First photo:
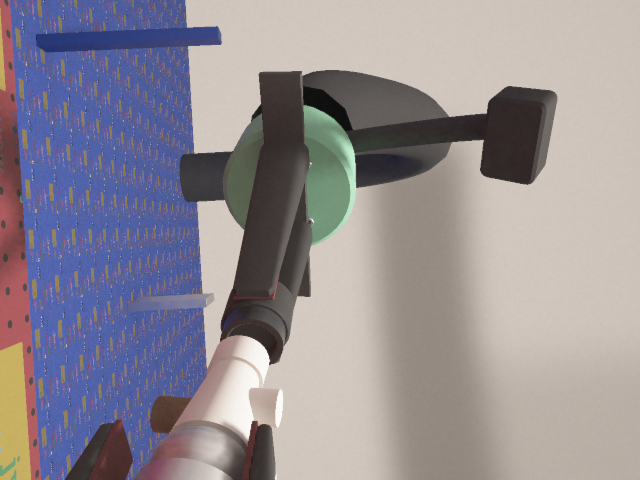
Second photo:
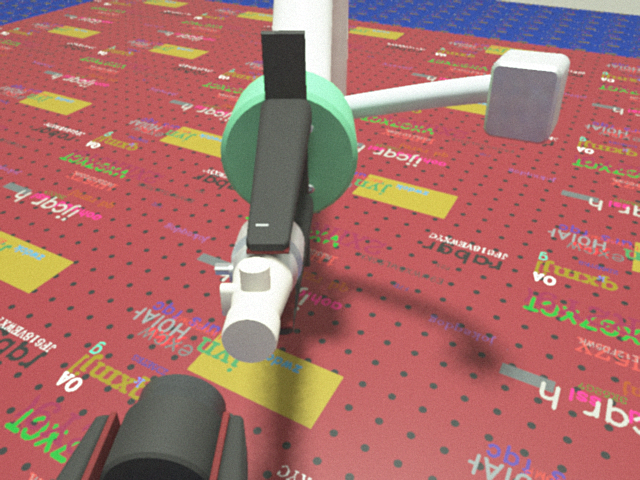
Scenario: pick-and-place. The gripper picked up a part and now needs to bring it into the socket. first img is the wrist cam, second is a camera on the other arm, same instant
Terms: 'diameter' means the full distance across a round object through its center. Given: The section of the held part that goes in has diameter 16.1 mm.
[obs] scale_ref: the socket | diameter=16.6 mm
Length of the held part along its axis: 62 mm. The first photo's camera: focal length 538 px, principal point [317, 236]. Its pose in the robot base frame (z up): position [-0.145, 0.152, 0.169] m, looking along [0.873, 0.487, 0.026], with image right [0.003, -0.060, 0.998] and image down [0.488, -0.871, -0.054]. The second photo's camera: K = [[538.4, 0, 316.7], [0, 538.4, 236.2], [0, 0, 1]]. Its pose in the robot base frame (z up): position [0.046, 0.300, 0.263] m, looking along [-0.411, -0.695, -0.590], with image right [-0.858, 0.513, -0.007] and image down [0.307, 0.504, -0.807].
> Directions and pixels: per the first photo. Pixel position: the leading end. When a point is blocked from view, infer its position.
[242, 356]
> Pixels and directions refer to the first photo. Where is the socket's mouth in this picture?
[251, 344]
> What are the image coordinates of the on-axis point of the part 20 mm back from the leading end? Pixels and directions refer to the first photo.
[223, 407]
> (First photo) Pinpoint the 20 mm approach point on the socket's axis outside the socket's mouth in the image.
[241, 387]
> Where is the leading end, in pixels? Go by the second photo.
[249, 341]
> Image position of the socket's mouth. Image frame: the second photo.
[183, 405]
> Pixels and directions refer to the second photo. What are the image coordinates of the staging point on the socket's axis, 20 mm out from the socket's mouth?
[199, 350]
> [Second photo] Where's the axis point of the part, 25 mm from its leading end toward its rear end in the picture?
[259, 294]
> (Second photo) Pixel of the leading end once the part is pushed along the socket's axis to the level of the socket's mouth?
[238, 399]
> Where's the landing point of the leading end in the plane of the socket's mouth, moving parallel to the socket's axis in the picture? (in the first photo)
[254, 310]
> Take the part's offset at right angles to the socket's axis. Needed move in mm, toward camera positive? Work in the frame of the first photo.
-14.1 mm
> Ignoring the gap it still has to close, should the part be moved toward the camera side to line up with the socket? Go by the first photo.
No
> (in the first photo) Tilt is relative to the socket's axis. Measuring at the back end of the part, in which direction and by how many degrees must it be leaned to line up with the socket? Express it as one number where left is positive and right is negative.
-4.3°
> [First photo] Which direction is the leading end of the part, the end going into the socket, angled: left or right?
right
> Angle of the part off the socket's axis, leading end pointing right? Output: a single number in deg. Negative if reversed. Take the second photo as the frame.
-1.7
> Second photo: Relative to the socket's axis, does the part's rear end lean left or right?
right
